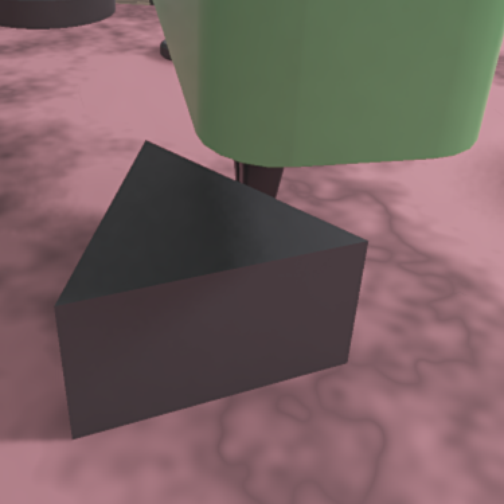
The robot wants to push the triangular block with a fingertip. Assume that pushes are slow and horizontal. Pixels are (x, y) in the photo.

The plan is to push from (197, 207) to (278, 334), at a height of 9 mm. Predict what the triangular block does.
It slides, and turns clockwise by about 20° (seen from above).
